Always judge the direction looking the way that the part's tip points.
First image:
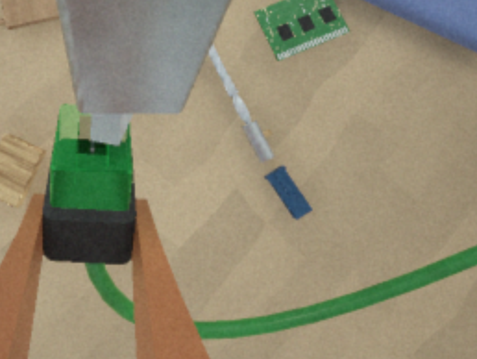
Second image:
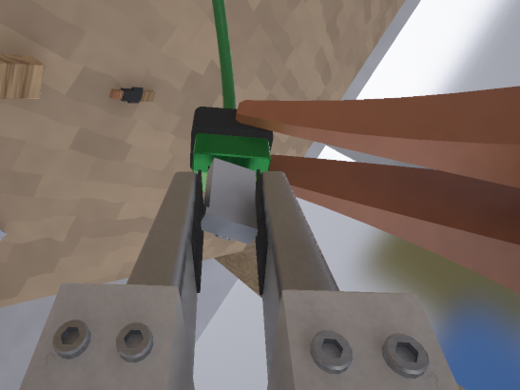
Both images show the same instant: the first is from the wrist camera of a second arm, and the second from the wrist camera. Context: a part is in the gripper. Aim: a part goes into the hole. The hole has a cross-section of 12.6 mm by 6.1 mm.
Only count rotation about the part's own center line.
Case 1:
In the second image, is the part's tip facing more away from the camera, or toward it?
Away
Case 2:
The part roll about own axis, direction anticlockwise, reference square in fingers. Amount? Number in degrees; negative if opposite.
-22
